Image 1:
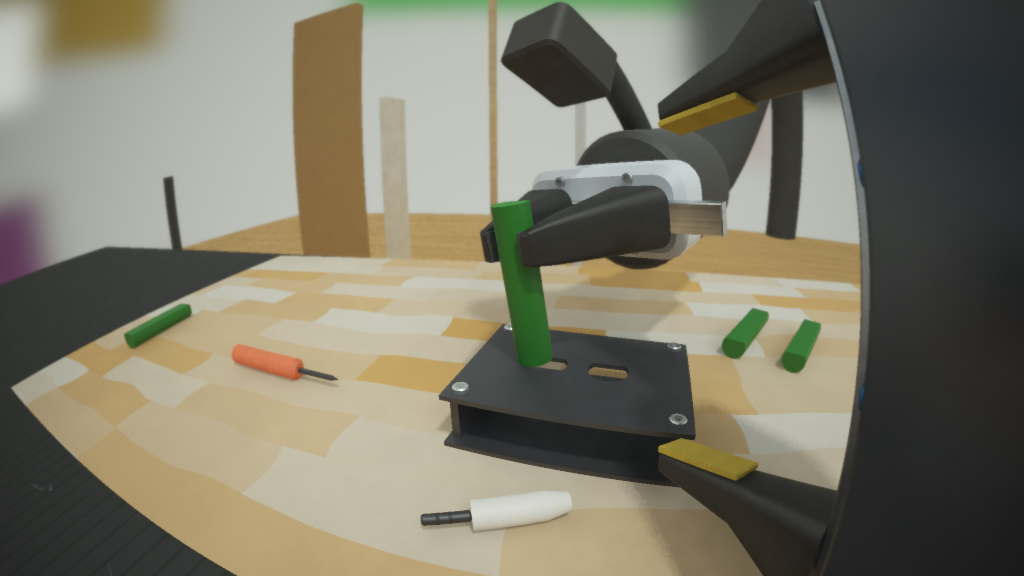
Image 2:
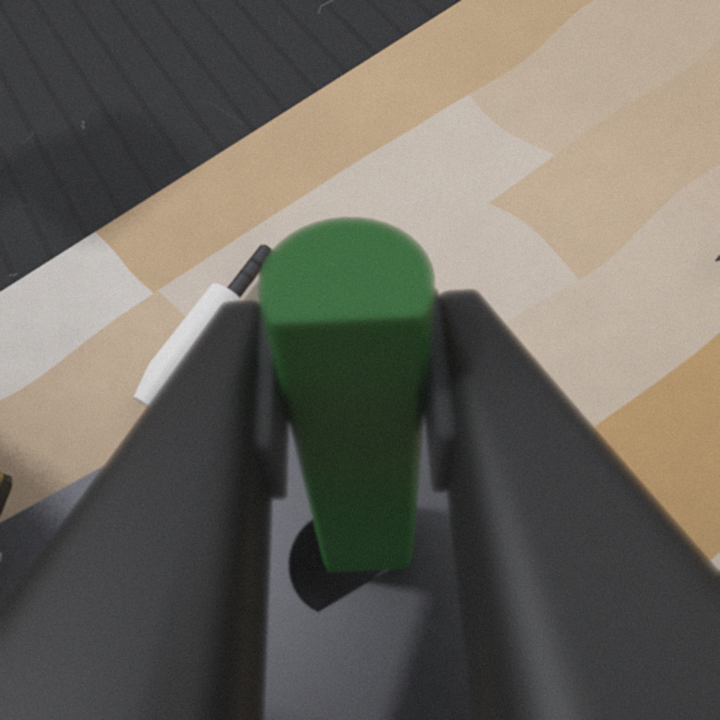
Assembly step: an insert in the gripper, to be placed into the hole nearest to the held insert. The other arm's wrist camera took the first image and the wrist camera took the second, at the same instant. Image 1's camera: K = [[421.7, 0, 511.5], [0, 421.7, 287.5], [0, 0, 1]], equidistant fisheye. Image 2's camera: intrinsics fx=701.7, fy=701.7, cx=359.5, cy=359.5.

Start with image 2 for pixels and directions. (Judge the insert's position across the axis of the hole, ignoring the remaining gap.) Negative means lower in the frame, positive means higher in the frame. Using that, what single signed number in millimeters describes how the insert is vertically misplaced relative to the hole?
+2 mm

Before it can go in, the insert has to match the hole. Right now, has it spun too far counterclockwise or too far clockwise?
clockwise

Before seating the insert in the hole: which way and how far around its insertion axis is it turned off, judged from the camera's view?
clockwise 26.2°

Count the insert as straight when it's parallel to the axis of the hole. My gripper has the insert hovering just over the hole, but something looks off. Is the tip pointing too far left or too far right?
Too far left.

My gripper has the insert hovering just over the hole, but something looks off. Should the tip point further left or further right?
Further right.

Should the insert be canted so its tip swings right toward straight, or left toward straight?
Right

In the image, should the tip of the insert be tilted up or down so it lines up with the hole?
up

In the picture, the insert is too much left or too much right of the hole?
Too much right

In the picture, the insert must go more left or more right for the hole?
More left

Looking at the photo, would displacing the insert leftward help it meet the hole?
Yes
